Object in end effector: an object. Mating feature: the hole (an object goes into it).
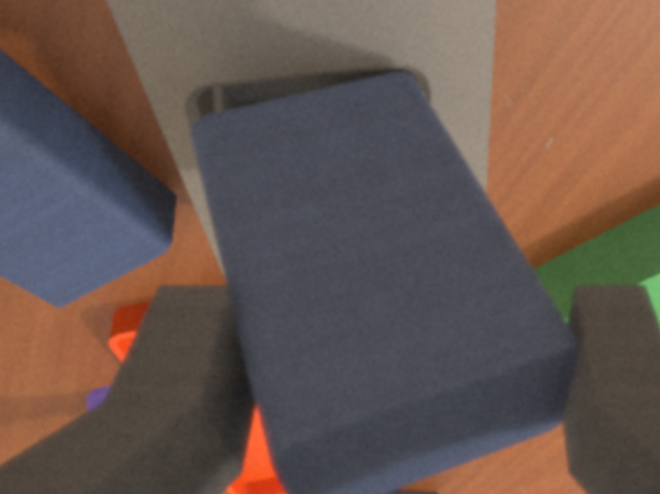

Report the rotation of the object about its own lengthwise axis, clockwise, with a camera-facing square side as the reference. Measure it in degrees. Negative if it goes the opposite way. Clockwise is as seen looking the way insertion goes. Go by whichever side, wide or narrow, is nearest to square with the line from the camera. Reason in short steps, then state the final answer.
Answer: Across its tip, its midline runs from (204, 173) to (418, 120)
Square to the camera, that would run from (210, 186) to (416, 106)
So it's rolled about 9° clockwise
=> 9

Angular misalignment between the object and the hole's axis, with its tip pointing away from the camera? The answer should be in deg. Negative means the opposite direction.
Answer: 1

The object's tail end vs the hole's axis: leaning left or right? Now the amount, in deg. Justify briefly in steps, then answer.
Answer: Tip at (315, 145)
50 mm back along its center line: (401, 349)
If it were straight, that would be at (333, 366)
The difference has a component of 69.2 px right
At about 6.9 px/mm, that's 69.2 / 6.9 = 10.0 mm
Its tail end leans asin(10.0 / 50) = 12° that way, so its tip points left
=> Right, 12°

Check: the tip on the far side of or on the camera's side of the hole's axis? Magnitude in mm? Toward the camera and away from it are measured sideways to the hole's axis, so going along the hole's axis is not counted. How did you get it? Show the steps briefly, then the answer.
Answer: Tip at (315, 145), hole at (317, 135)
Gap along the axis ≈ 7.9 mm
Pushed straight in, it lands at (313, 119)
Its miss has a component of 16.0 px towards the camera
Scale that way ≈ 4.15 px/mm
Offset = 16.0 / 4.15 = 3.9 mm
=> Camera's side, 3.9 mm

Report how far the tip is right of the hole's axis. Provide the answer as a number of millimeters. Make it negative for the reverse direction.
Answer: -0.5

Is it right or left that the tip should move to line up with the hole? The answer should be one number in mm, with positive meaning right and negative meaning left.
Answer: 0.5
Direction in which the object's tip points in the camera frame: [-0.37, -0.73, 0.57]
